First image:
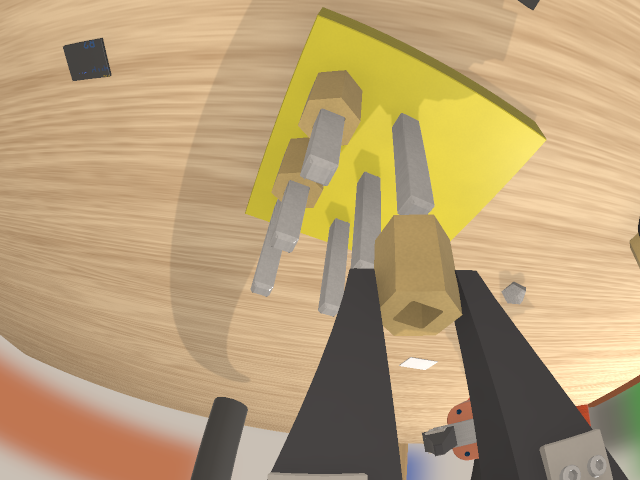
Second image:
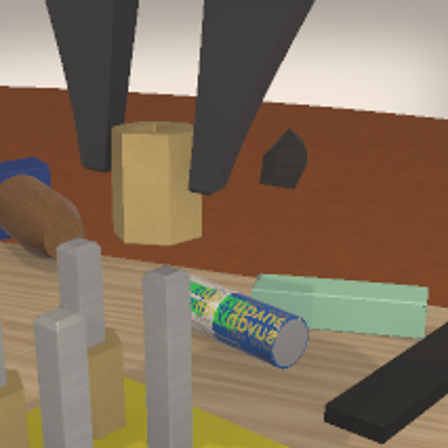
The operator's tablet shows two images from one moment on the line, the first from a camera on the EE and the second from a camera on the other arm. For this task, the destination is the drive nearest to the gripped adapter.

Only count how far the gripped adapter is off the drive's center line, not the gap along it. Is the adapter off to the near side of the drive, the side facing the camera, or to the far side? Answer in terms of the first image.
far

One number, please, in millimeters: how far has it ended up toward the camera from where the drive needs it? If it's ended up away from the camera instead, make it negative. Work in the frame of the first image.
-1 mm

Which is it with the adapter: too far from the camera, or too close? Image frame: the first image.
Too far from the camera, 1 mm.

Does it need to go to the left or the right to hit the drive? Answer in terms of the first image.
right

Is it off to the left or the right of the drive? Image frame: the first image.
left

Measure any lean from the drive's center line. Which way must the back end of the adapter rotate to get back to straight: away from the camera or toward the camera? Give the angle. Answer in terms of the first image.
Away from the camera, 5°
